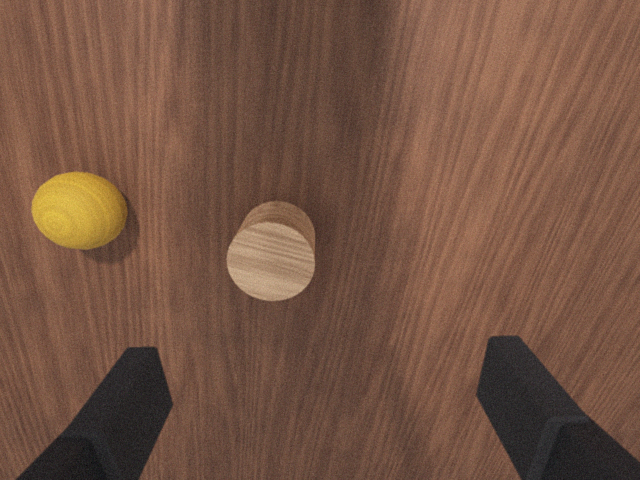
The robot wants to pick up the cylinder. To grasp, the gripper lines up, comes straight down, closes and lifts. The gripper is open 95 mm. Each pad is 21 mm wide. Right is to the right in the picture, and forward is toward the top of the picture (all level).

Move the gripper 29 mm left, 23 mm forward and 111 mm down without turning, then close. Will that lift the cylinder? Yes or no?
No

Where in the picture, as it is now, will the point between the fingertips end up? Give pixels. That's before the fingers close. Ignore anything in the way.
(269, 197)
